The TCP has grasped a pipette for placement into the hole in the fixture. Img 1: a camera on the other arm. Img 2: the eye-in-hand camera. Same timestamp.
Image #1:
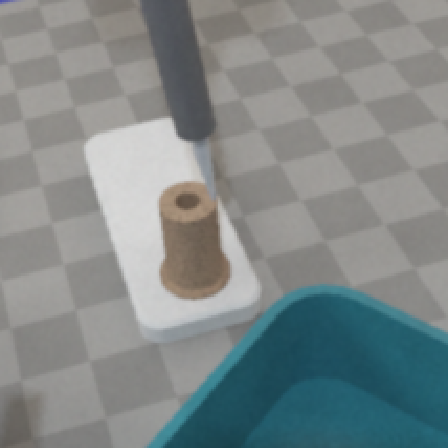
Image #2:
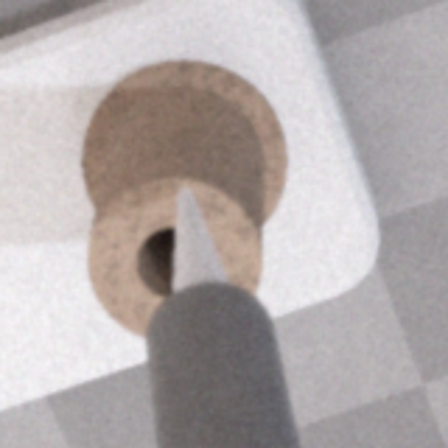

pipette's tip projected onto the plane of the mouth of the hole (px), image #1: (213, 203)

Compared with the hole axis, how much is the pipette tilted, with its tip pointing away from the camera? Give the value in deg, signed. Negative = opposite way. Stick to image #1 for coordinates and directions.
5

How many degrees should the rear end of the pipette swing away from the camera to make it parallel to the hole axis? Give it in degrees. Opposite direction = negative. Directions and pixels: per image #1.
5
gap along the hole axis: 1.4 mm
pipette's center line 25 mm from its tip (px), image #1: (193, 119)
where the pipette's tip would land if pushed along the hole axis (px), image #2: (185, 187)
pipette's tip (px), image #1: (213, 198)

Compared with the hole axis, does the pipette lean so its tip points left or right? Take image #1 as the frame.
right

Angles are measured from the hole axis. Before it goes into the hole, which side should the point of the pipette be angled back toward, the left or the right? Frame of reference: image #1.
It should be angled back toward the left.

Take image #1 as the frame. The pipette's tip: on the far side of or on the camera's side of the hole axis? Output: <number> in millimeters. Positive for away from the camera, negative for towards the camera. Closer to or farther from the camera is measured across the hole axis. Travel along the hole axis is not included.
-1.7

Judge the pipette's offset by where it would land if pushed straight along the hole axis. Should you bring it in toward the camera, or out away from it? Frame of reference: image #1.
Out away from it
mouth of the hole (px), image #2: (174, 263)
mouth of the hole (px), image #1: (187, 200)
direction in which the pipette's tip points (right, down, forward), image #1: [0.21, 0.67, 0.71]

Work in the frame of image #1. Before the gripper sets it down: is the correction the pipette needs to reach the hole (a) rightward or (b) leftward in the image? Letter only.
b
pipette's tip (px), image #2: (185, 194)
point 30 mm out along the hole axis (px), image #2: (158, 429)
